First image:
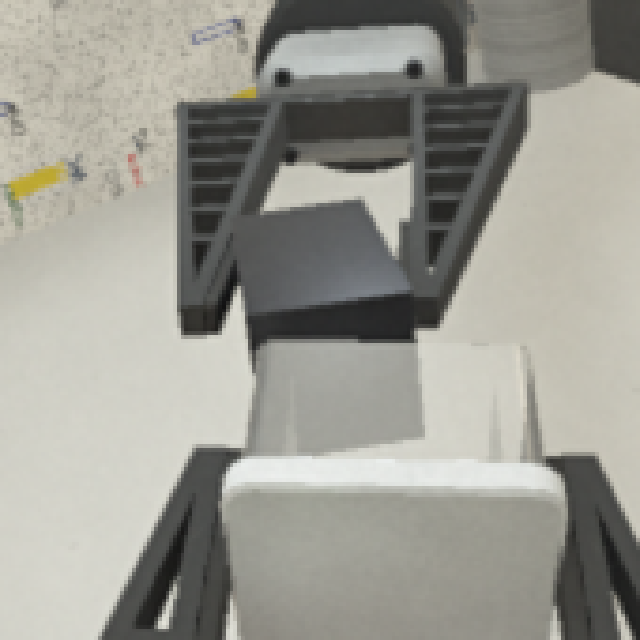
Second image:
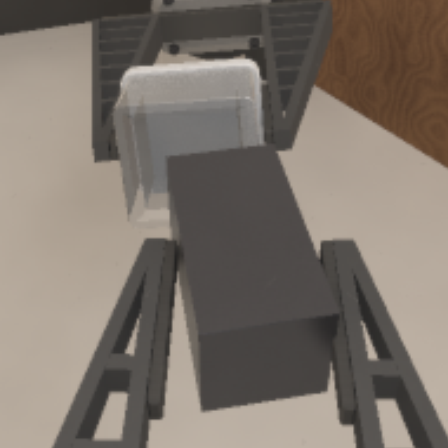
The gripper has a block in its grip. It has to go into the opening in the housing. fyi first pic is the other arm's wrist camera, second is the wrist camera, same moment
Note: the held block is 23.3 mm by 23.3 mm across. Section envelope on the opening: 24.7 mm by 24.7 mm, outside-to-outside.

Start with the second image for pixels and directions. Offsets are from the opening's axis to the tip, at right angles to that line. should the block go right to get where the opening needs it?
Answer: no

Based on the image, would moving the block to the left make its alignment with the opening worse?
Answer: No

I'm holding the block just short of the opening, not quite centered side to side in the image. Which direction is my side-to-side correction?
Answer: Leftward.

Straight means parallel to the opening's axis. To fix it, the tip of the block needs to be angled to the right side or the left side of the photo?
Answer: It needs to be angled to the right side.

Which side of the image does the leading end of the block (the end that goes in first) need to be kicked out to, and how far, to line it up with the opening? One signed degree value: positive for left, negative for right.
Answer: -14°

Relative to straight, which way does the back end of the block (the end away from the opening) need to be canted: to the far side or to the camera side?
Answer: Camera side

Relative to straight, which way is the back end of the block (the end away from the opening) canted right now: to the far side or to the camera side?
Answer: Far side

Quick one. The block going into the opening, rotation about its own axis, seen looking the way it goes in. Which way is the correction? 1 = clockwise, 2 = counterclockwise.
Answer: 2
